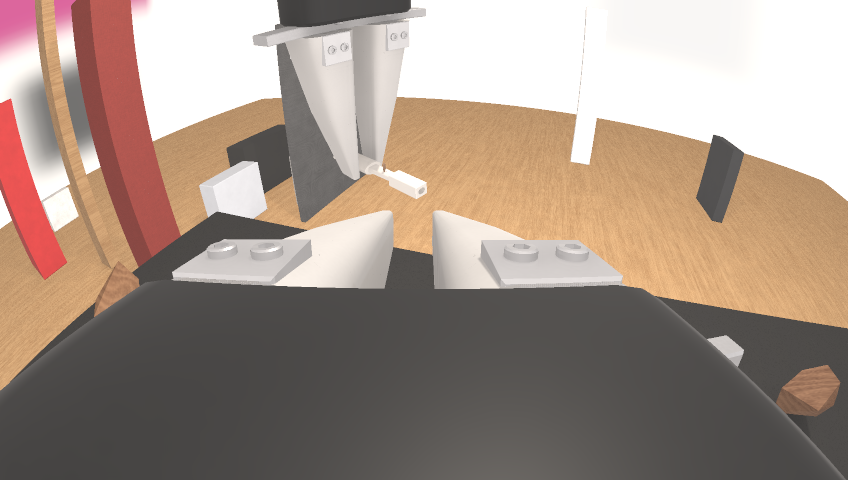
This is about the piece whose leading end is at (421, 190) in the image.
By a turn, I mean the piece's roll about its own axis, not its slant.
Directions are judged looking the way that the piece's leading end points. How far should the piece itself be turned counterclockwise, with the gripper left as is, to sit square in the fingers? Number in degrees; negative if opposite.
0.0
